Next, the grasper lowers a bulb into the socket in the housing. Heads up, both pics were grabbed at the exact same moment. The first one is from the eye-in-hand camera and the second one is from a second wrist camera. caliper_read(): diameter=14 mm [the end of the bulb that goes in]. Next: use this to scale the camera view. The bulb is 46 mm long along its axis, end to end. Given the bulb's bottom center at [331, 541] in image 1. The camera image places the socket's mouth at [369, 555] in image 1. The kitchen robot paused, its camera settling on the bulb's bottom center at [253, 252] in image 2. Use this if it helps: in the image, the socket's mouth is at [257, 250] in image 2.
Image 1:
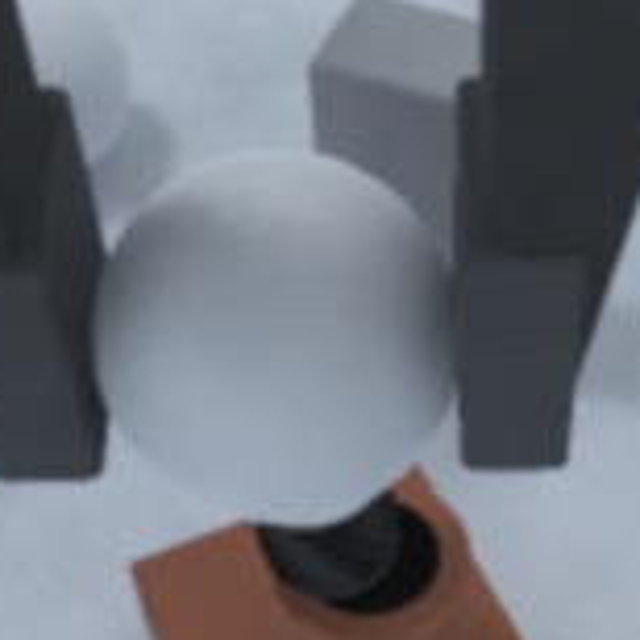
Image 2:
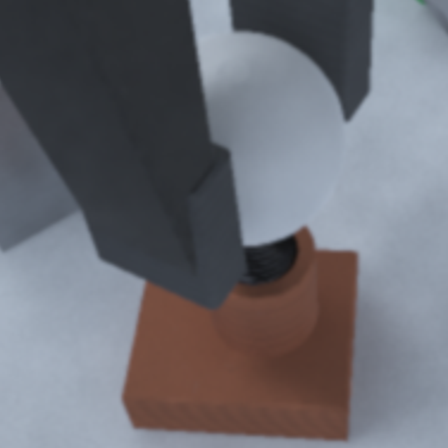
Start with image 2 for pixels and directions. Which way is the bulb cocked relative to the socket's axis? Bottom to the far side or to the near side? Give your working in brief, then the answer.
If it were straight, the bulb would be seen about 36° from end-on
It's seen about 30° from end-on
Its top leans 36 - 30 = 6° to the near side, so its bottom points to the far side
=> Far side
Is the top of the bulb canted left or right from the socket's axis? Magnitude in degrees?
0°
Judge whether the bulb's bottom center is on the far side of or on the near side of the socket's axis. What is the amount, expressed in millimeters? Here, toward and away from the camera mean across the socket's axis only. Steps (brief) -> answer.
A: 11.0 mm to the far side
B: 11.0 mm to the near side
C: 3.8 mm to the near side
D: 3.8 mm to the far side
Image 2: bottom at [253, 252], socket at [257, 250]
Image 1: bottom at [331, 541], socket at [369, 555]
Let g be the gap along the axis, d the offset away from image 2's camera, and s the offset to the right in image 2
s ≈ -0.7 mm
In image 2 it looks -0.2 mm out along the axis: 0.59 g + 0.81 d = -0.2
In image 1 it looks -3.6 mm across the axis (right is positive): 0.84 d + 0.54 s = -3.6
Solving: g = 4.9 mm, d = -3.8 mm
=> C
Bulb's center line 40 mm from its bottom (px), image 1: [260, 270]
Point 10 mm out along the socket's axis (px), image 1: [364, 495]
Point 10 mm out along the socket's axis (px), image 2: [253, 216]
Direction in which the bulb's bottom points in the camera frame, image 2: [-0.01, 0.45, 0.89]
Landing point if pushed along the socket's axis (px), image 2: [255, 268]
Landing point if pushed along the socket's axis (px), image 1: [334, 569]
